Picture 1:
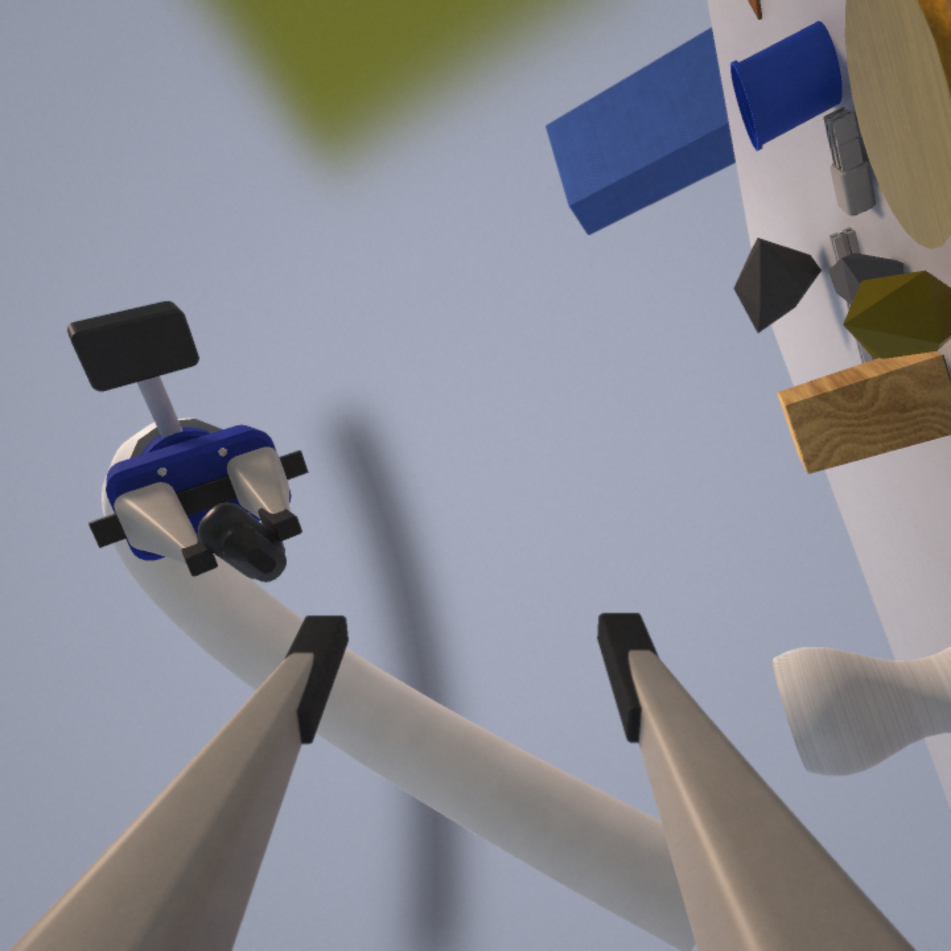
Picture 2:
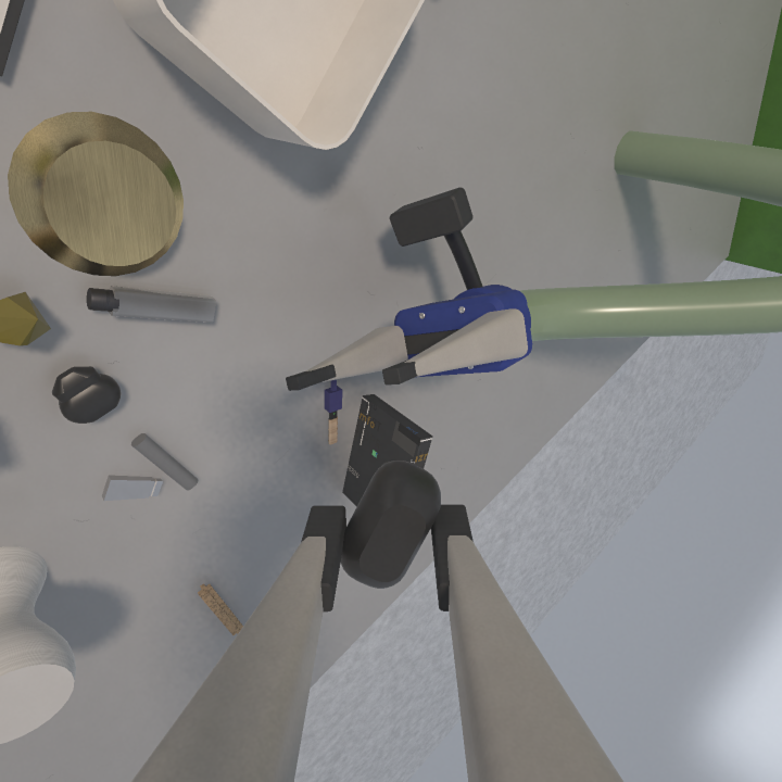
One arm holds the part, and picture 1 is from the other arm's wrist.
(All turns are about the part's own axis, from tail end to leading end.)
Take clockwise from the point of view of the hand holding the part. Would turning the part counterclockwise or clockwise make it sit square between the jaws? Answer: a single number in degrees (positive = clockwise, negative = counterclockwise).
-28

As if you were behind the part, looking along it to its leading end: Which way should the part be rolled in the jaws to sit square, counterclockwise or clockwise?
Counterclockwise

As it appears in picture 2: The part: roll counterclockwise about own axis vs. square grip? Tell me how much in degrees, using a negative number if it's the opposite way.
-28

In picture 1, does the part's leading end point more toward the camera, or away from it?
Toward
